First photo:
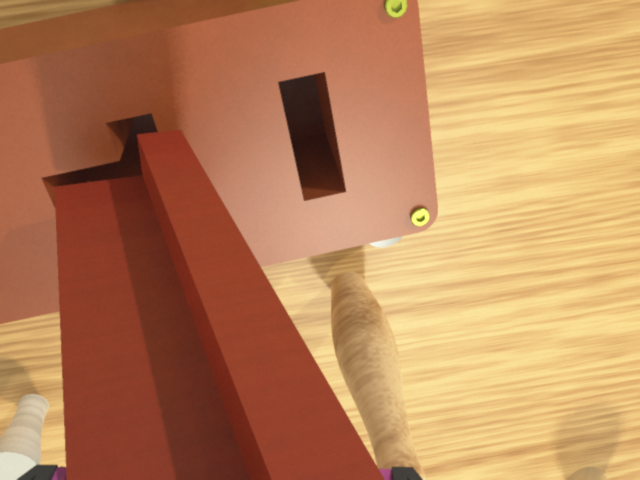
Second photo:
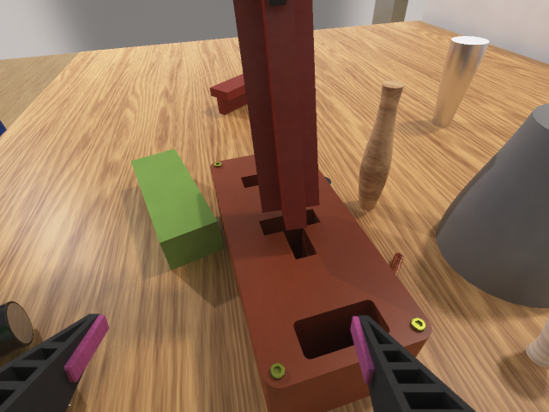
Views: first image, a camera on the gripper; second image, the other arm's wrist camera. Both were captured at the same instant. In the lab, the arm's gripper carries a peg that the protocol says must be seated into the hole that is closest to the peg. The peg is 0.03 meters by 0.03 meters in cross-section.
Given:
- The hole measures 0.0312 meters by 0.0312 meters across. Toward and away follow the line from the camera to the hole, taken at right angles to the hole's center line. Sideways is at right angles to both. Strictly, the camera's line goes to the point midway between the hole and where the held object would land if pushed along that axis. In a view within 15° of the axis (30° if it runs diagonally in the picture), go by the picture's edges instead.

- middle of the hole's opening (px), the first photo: (110, 183)
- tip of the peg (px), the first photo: (124, 196)
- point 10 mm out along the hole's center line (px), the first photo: (103, 201)
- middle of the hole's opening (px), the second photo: (295, 234)
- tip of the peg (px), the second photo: (292, 213)
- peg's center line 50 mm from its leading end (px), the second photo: (283, 111)
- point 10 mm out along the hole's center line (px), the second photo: (295, 220)
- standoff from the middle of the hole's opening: 10.1 mm
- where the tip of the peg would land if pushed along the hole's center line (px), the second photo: (292, 227)
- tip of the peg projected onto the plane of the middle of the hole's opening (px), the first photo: (129, 179)
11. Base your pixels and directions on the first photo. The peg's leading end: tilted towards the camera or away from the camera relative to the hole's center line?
away
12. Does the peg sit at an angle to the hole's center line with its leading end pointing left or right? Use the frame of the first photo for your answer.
left
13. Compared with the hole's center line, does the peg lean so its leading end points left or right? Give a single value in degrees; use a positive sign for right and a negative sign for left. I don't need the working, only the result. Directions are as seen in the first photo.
-11
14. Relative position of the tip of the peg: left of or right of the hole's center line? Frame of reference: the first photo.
right
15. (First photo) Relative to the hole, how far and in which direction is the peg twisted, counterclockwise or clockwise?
It's twisted 11° clockwise.
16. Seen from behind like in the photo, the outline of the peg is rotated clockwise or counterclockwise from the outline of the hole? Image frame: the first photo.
clockwise
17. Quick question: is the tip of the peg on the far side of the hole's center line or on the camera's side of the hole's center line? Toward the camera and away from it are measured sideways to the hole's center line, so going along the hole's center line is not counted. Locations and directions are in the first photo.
camera's side
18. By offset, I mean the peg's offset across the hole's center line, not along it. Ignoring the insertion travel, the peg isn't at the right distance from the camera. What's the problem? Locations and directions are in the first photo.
It's too close to the camera.
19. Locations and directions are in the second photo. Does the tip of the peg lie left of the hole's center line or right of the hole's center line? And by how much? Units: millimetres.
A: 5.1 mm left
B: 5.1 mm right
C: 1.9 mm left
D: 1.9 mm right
C
